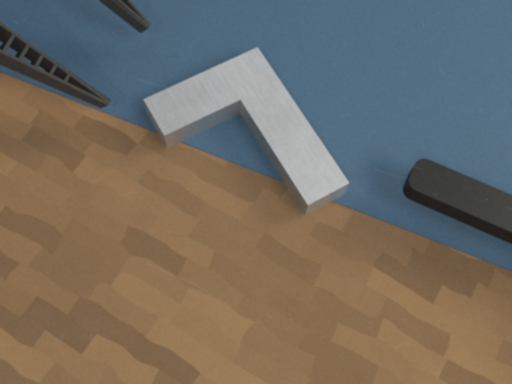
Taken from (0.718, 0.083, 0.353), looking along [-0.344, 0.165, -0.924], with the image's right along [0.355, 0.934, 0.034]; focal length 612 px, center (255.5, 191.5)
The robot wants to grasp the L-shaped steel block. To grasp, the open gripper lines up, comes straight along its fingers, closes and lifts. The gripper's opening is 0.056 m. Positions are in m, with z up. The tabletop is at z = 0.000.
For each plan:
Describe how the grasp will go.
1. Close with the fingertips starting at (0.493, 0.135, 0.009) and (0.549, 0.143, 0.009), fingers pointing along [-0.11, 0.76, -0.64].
It's held firmly, and lifts cleanly.
